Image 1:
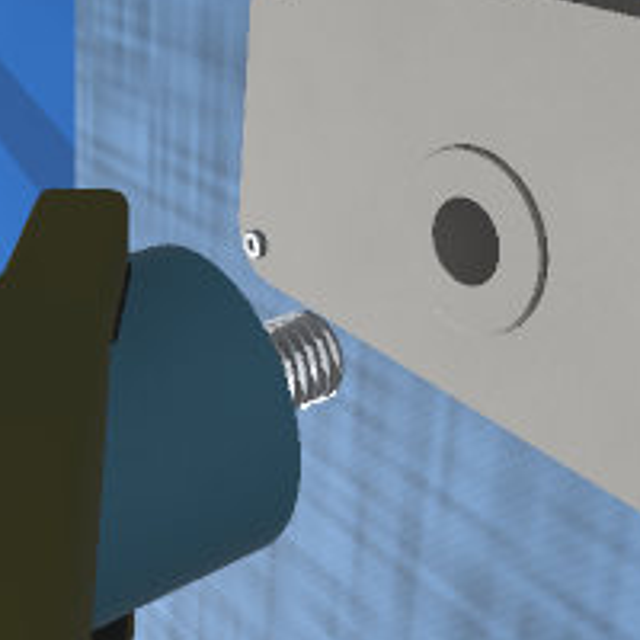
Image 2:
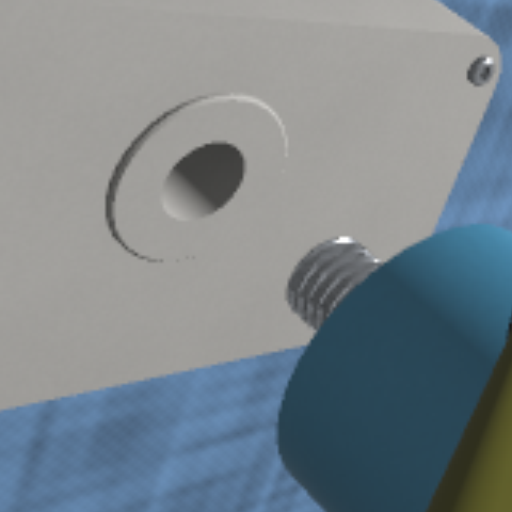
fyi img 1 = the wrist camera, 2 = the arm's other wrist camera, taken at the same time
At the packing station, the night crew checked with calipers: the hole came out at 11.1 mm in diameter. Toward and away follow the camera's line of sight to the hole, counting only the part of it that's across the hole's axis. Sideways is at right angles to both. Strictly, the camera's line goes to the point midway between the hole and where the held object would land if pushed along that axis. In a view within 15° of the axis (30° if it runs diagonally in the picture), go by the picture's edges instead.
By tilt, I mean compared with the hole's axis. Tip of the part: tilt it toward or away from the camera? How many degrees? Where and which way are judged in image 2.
Toward, 3°
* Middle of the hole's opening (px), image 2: (204,181)
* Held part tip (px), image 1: (314,352)
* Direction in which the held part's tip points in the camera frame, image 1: [0.79, -0.19, 0.58]
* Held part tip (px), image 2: (324,274)
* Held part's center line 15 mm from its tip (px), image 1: (203,395)
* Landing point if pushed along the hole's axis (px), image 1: (489,297)
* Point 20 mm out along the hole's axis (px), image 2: (302,274)
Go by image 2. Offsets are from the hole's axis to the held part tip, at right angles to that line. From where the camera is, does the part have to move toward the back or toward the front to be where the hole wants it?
back
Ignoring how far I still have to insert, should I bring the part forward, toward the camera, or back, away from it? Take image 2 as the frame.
I should bring it back.
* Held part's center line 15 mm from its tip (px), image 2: (412,356)
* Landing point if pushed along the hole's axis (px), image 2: (183,143)
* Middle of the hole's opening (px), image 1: (465,241)
